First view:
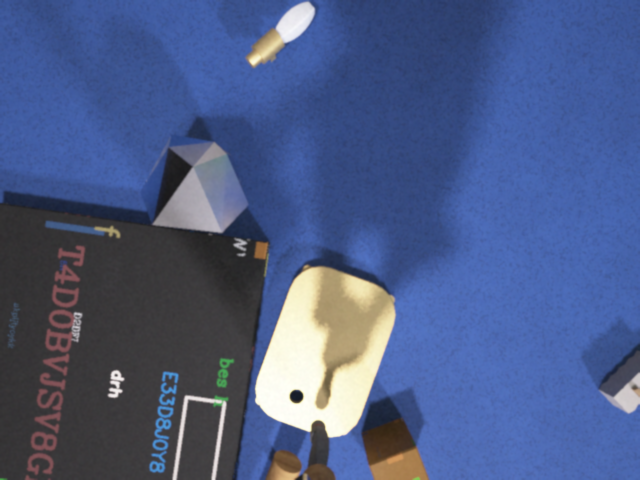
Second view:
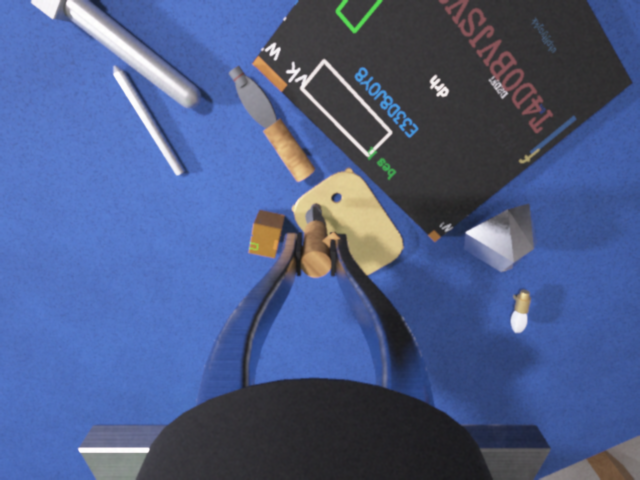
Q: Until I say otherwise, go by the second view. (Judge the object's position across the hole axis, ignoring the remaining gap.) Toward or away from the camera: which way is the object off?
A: Away from the camera
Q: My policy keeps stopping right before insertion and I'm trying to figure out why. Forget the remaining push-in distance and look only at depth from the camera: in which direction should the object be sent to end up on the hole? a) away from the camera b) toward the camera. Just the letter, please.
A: b
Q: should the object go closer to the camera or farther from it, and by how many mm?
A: closer to the camera, 2 mm
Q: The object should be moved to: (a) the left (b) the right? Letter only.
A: b
